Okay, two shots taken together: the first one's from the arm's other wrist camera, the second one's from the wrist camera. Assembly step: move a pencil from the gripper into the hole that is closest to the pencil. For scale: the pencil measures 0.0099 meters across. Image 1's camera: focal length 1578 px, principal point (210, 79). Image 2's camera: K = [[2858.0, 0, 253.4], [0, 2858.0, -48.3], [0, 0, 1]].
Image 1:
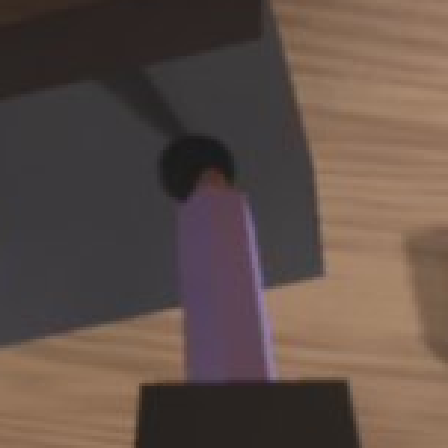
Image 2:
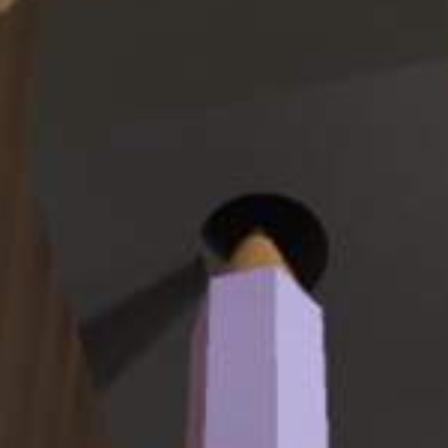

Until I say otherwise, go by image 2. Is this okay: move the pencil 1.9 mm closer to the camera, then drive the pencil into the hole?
Not yet. That move goes the wrong way. Swing the pencil's tail end 3.4° farther from the camera, pivoting on its leading end. Move the pencil 1.9 mm farther from the camera. Then slide it straight in.
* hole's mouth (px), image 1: (196, 170)
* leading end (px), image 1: (210, 167)
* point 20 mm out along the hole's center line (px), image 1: (192, 235)
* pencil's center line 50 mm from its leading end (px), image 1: (228, 356)
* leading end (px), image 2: (256, 232)
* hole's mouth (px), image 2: (262, 251)
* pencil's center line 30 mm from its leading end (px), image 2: (256, 413)
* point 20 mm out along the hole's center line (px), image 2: (263, 382)
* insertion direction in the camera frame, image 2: [0.00, -0.38, 0.92]
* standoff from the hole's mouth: 0.2 mm
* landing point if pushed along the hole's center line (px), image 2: (256, 231)
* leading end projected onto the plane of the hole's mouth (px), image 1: (210, 167)

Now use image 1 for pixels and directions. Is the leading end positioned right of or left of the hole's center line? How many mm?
right, 1.8 mm

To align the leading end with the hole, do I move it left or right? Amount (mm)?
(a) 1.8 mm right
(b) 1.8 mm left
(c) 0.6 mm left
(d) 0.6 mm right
b

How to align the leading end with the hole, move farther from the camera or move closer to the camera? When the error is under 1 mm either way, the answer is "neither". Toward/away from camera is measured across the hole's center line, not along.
neither

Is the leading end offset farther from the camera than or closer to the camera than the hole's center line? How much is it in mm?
closer, 0.6 mm
